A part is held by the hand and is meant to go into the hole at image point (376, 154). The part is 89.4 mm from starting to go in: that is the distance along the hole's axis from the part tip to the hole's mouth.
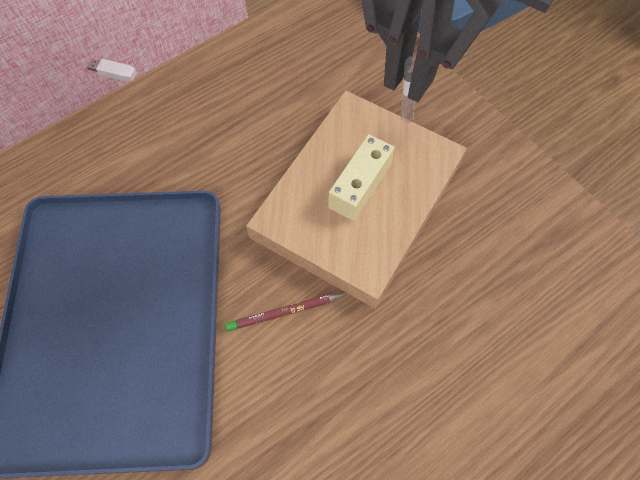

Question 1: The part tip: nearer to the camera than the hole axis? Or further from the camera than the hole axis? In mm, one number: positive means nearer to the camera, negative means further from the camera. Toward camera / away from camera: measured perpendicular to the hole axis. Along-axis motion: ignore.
26.0
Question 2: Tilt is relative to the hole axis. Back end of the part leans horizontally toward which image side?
Left
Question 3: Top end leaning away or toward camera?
away
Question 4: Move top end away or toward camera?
toward
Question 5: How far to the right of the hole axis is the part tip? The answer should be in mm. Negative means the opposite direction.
18.6
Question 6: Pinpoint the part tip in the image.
(407, 118)
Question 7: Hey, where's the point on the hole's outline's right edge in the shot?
(381, 155)
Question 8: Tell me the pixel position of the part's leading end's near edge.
(406, 122)
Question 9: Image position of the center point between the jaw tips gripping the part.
(408, 82)
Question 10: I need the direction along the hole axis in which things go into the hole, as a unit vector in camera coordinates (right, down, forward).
[-0.01, 0.43, 0.90]
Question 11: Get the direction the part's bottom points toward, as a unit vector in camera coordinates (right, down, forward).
[0.07, 0.49, 0.87]
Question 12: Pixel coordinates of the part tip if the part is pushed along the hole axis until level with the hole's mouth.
(392, 183)
